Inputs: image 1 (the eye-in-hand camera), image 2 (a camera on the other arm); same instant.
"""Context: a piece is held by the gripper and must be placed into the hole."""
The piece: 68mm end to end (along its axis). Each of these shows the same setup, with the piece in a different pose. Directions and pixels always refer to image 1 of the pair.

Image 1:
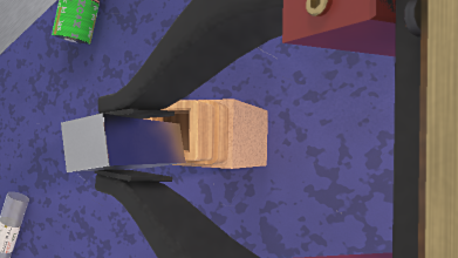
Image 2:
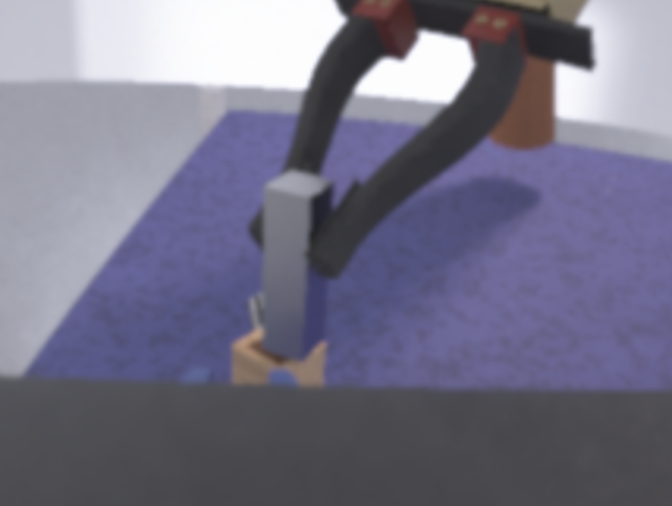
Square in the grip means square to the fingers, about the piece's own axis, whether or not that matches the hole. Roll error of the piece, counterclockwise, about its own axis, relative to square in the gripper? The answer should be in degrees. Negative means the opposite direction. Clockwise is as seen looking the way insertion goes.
11
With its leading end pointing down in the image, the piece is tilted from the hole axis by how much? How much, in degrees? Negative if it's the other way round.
0
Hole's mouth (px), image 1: (169,130)
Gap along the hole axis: 4 mm

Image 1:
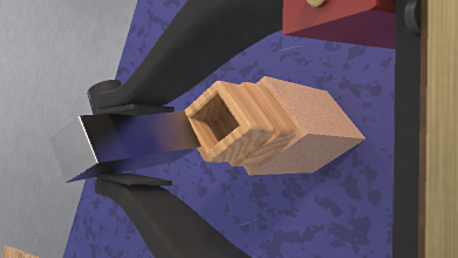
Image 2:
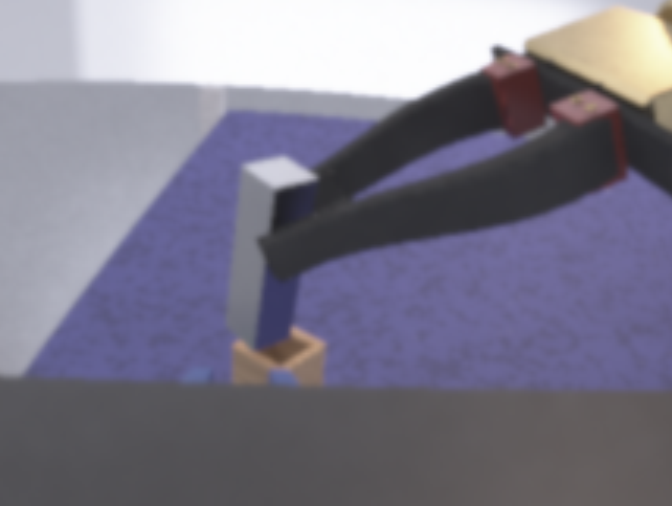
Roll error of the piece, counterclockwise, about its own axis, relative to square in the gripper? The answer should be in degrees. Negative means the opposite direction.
27
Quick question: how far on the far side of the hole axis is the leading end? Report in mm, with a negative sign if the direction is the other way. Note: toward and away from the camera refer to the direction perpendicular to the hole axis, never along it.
9
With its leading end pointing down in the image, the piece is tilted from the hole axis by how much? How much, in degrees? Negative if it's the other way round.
-5
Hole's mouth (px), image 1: (212,121)
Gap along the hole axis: 12 mm

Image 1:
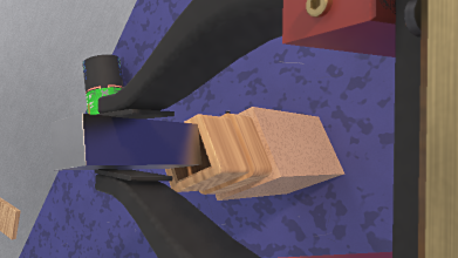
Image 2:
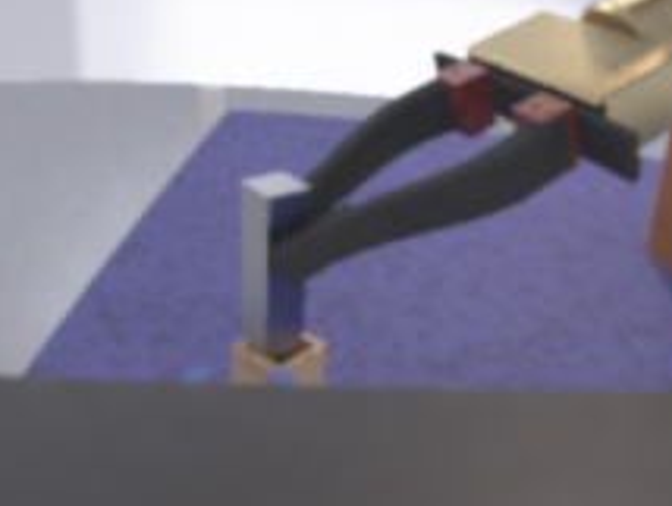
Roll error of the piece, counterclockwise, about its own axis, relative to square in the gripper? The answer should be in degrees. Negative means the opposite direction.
9
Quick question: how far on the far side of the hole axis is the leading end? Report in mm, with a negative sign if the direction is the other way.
1
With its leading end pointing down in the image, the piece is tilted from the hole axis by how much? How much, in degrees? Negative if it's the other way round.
0
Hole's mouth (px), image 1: (186,154)
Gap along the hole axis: 0 mm

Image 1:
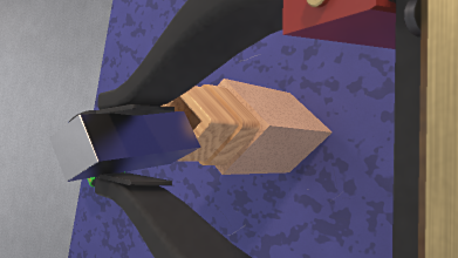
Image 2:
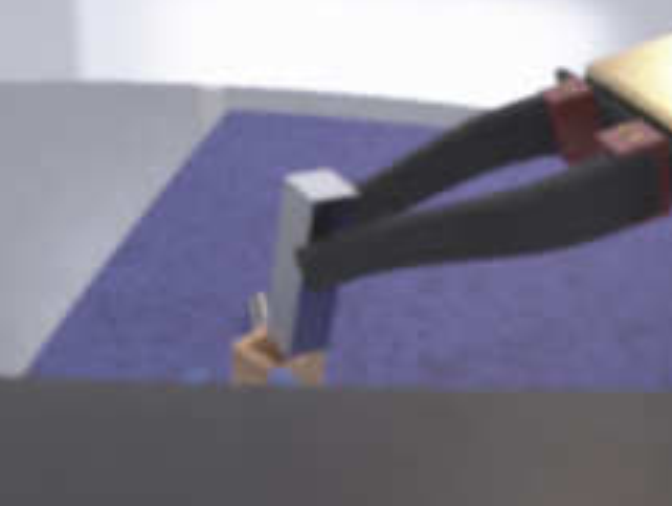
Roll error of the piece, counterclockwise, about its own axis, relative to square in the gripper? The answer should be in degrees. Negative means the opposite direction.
28
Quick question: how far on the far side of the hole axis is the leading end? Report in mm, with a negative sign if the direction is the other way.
-7
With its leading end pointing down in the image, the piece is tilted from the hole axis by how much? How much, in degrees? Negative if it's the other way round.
-5
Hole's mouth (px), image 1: (176,122)
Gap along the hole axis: 7 mm

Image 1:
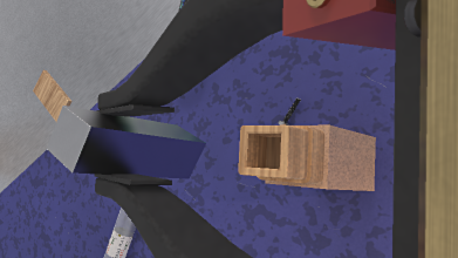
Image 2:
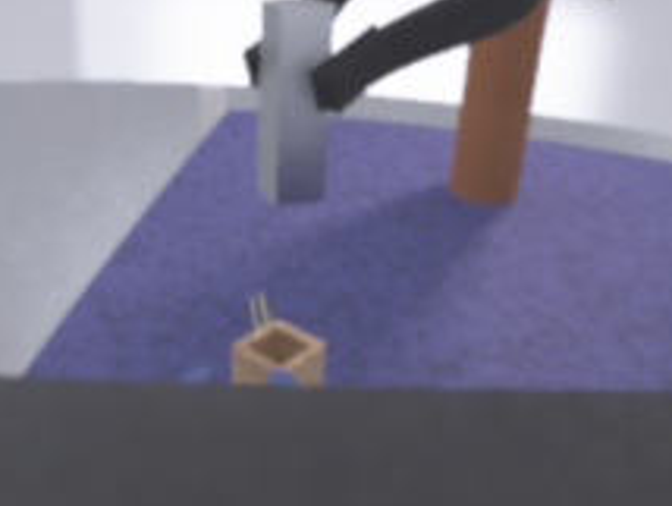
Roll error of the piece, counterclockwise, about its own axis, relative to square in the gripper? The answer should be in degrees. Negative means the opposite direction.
-26
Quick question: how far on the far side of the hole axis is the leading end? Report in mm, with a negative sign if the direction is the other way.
2
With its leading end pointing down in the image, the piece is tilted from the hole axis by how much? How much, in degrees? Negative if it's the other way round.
0
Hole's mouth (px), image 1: (262,150)
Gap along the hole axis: 67 mm
